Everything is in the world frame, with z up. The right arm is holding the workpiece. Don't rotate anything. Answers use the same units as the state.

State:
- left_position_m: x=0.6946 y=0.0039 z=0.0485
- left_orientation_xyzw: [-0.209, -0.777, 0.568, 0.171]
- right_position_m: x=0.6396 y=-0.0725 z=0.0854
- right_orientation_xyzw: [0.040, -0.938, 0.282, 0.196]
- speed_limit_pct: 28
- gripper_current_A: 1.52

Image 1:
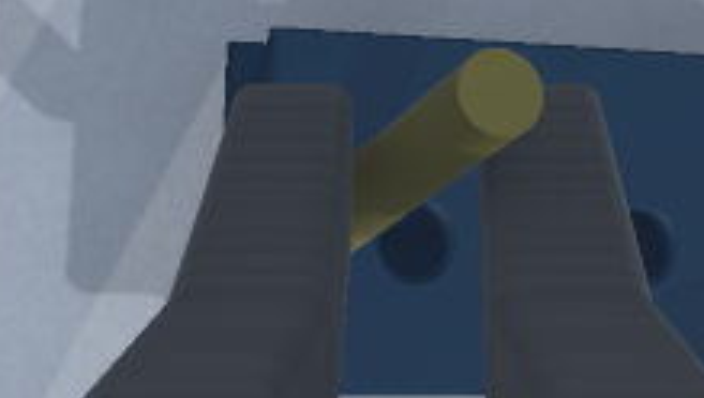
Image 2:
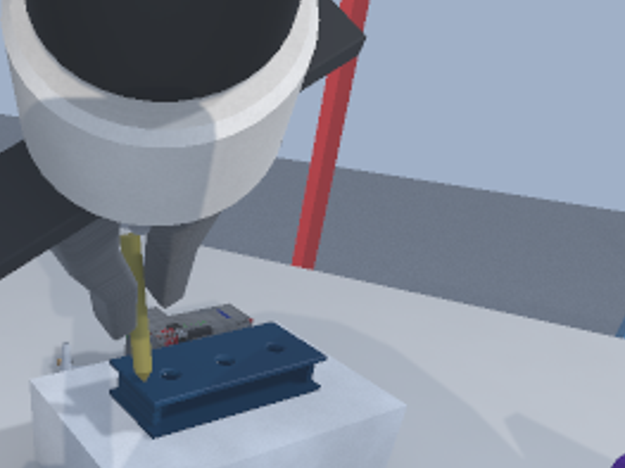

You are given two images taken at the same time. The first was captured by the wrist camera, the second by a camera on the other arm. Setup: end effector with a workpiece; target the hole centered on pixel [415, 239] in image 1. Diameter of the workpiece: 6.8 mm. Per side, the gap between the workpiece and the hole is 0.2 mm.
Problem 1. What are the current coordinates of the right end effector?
x=0.6396 y=-0.0725 z=0.0854
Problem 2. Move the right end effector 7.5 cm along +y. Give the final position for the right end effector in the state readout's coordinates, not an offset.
x=0.6396 y=0.0025 z=0.0854
